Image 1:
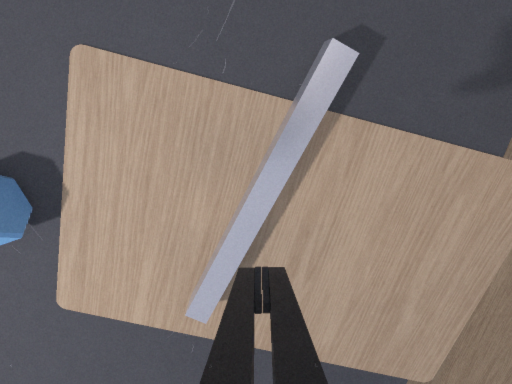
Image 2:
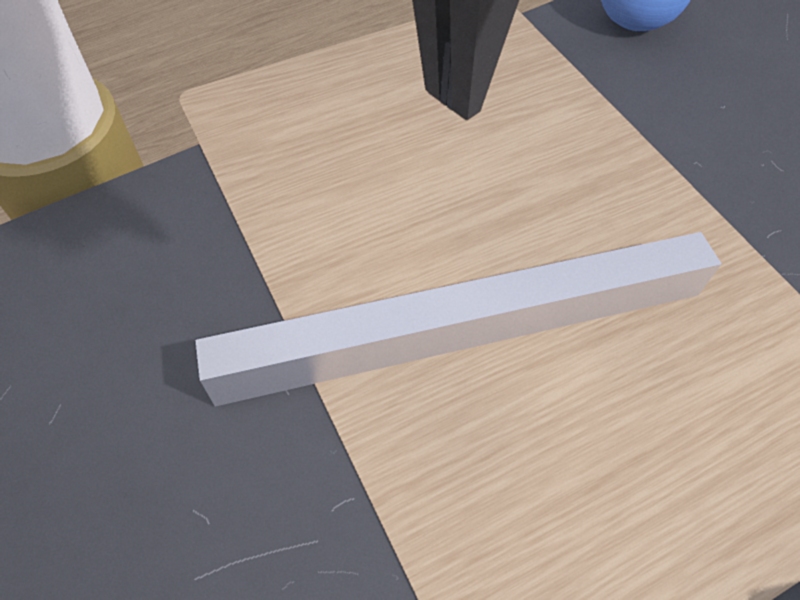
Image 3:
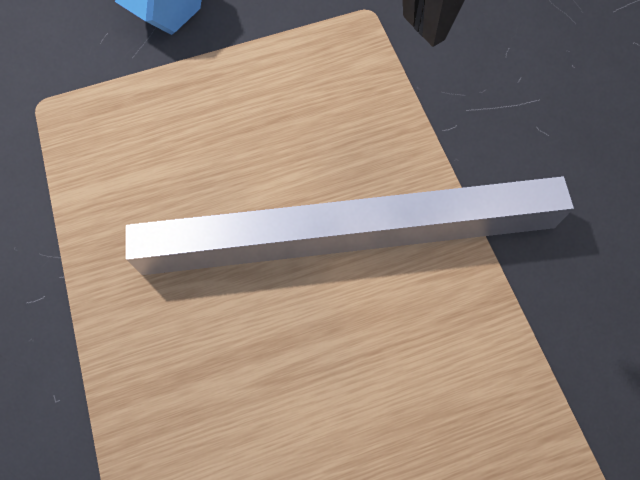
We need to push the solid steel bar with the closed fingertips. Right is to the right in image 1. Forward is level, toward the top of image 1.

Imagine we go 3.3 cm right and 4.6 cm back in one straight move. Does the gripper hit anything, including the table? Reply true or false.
false
